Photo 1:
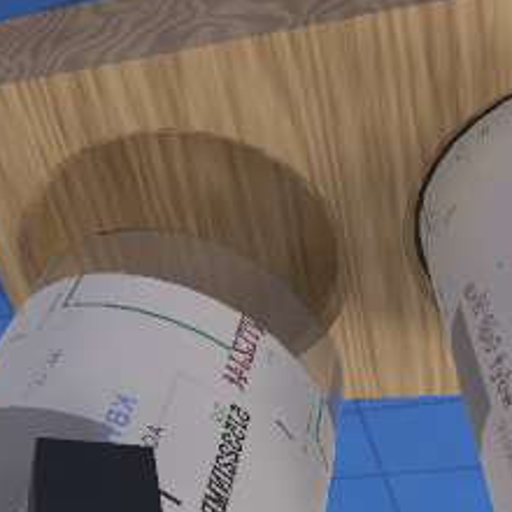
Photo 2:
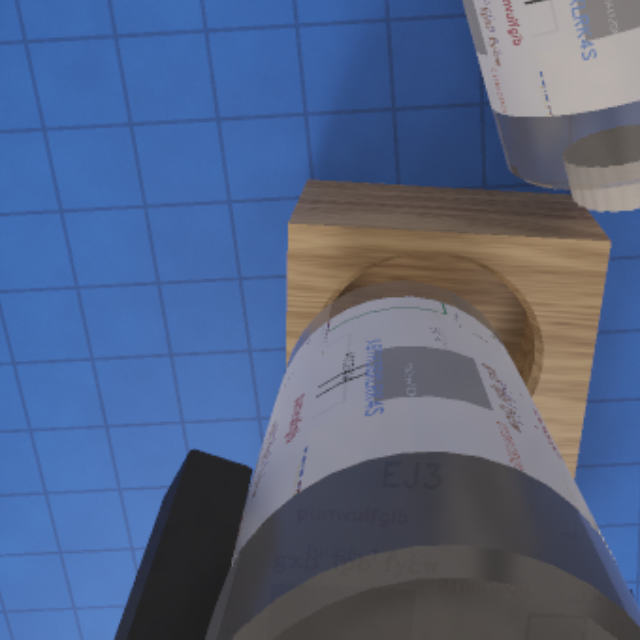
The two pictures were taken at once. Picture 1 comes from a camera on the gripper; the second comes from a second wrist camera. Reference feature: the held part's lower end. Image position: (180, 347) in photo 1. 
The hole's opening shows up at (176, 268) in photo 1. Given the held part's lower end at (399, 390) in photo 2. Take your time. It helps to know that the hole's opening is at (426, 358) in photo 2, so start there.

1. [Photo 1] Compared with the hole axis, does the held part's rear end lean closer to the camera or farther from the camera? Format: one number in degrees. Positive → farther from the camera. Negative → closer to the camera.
+1
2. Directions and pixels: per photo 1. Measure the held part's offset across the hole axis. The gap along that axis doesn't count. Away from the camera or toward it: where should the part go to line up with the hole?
Toward it
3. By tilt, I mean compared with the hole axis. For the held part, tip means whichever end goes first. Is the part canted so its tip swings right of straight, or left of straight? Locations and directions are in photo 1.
Right
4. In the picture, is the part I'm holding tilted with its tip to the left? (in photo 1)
No
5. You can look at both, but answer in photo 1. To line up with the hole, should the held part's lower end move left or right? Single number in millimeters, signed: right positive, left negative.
-2.5
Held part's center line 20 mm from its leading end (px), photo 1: (147, 432)
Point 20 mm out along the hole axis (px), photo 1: (166, 343)
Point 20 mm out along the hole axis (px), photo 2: (429, 407)
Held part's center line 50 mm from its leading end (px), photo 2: (411, 526)
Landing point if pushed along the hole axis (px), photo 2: (399, 357)
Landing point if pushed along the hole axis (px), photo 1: (185, 296)
